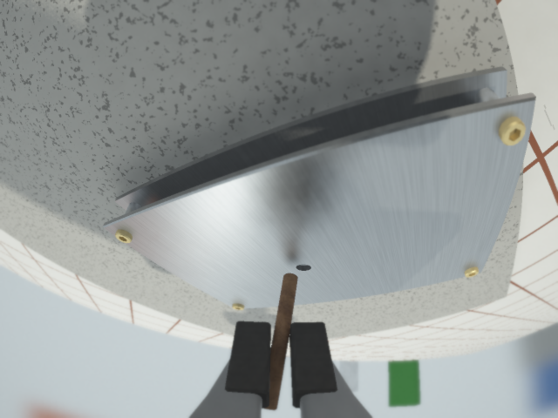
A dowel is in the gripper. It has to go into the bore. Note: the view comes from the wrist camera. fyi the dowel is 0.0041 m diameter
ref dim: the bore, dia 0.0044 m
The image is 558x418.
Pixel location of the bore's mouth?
[303, 267]

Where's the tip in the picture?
[290, 275]

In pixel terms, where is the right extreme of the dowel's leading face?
[296, 276]

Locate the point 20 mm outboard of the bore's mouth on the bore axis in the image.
[301, 336]

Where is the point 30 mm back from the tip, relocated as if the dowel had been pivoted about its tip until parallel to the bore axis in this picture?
[284, 383]

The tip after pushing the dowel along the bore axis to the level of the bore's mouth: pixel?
[291, 267]

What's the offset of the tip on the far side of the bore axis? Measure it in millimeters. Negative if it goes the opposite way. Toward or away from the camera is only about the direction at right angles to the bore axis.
0.3

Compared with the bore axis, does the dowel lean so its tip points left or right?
right

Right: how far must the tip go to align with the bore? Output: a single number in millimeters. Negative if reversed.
3.5

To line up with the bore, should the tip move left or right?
right
